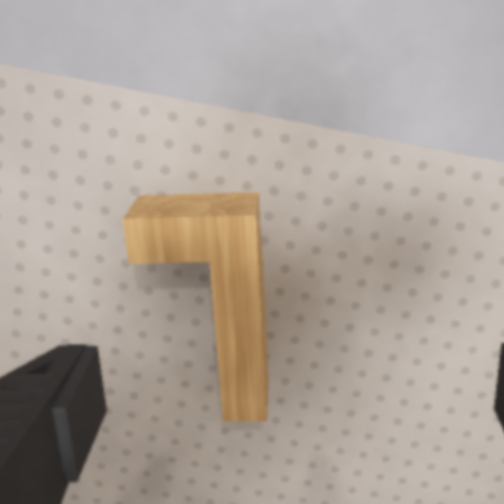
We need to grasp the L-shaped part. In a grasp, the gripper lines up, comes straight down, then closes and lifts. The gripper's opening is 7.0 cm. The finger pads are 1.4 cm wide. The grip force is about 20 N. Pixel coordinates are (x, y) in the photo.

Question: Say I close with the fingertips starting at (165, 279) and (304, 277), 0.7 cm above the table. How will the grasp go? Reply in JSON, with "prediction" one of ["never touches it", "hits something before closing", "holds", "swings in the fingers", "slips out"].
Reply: {"prediction": "holds"}
